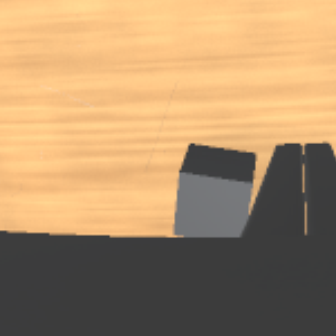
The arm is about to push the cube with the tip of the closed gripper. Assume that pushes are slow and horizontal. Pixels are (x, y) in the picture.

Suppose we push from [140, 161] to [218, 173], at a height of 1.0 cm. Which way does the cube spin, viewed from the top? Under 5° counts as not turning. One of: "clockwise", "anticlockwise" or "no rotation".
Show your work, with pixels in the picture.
In the picture, it goes mostly right.
The center of mass is at [215, 193]. Projected to the push's height, it's at [217, 188].
The push's line passes above the center of mass.
Pushing right, above the center of mass, turns it clockwise.
Answer: clockwise
